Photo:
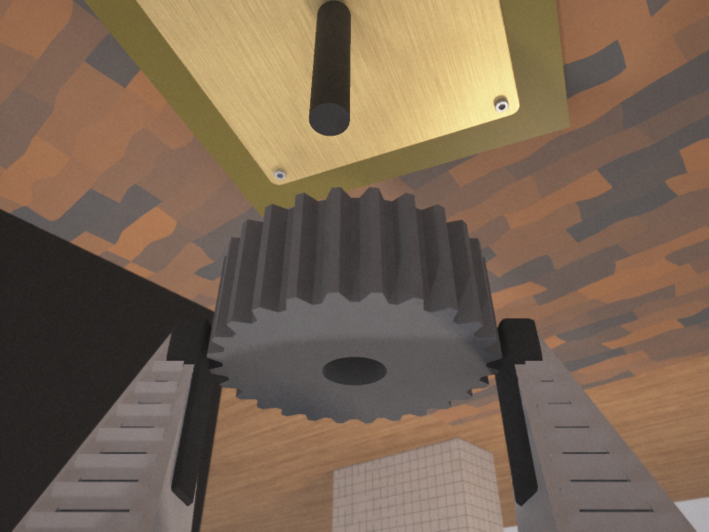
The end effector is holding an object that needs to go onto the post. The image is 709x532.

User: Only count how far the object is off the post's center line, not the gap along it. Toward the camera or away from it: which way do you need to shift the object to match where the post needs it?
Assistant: Toward
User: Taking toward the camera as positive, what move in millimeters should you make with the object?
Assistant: 3 mm
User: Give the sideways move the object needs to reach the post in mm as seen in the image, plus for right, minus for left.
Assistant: -6 mm
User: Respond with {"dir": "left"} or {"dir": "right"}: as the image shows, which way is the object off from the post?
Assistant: {"dir": "right"}
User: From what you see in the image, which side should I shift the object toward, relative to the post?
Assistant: The left
